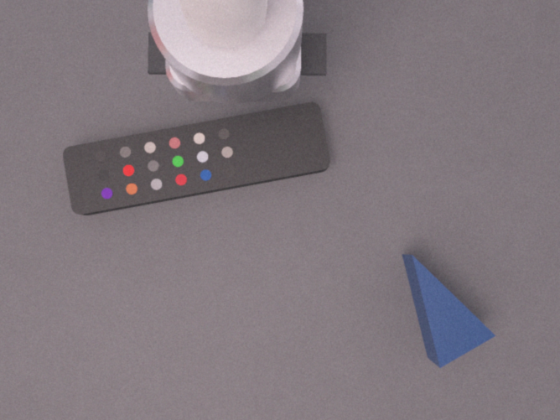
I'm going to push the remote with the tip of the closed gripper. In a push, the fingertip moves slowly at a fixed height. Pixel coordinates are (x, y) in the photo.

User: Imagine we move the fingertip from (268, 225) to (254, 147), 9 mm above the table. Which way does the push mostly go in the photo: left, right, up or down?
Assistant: up

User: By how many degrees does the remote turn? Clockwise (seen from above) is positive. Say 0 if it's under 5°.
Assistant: -18
